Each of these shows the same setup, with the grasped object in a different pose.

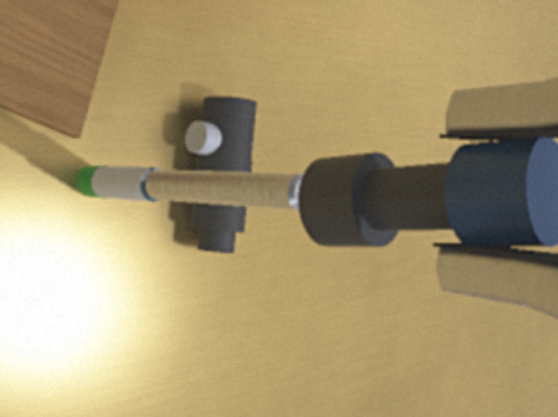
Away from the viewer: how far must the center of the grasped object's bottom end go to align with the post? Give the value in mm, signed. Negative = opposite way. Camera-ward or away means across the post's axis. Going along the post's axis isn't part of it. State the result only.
7.2
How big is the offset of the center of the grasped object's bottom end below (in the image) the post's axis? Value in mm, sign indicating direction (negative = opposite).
1.9
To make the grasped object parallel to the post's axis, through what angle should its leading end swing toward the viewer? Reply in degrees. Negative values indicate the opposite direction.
-2
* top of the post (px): [303, 192]
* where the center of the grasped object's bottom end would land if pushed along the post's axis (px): [282, 199]

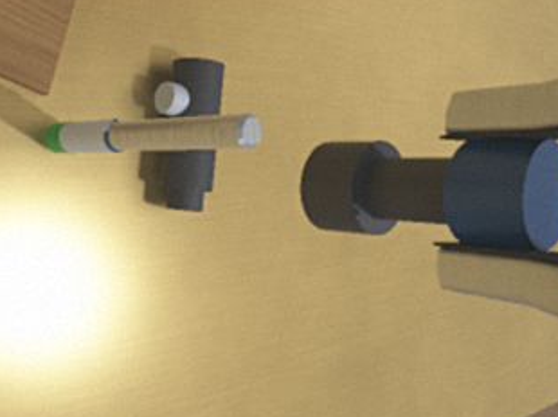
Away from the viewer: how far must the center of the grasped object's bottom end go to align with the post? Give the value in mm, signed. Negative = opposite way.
2.1
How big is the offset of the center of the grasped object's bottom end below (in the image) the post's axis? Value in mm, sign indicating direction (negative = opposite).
12.3
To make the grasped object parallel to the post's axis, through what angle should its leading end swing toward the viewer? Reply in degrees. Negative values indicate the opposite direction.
0
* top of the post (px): [252, 131]
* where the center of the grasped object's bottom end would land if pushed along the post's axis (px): [245, 182]

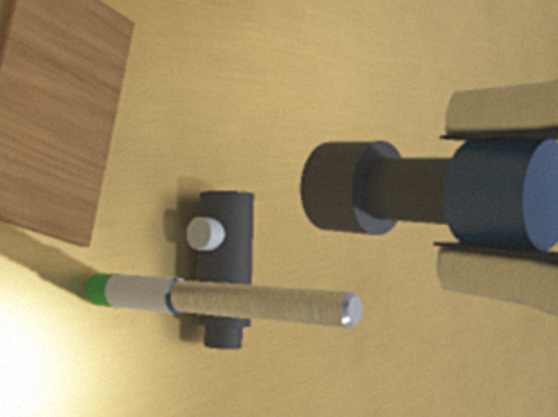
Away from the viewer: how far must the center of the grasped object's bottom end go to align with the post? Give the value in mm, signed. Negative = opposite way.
14.8
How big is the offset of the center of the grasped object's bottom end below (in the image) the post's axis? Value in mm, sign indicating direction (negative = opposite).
-26.9
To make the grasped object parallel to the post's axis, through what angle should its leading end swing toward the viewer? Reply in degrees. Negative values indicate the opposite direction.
6
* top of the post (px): [355, 310]
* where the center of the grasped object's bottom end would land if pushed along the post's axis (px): [320, 186]

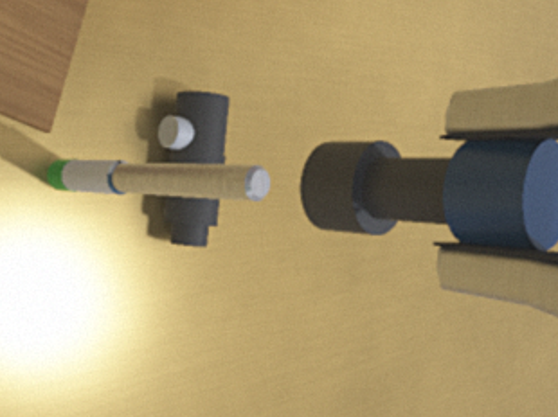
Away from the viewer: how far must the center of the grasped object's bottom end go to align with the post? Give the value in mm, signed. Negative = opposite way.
0.0
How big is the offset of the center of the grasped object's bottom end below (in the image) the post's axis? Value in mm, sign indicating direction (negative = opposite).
0.0
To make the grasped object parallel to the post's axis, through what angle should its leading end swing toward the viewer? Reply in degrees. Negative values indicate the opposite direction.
0
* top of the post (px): [260, 183]
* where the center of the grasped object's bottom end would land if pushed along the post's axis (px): [260, 183]
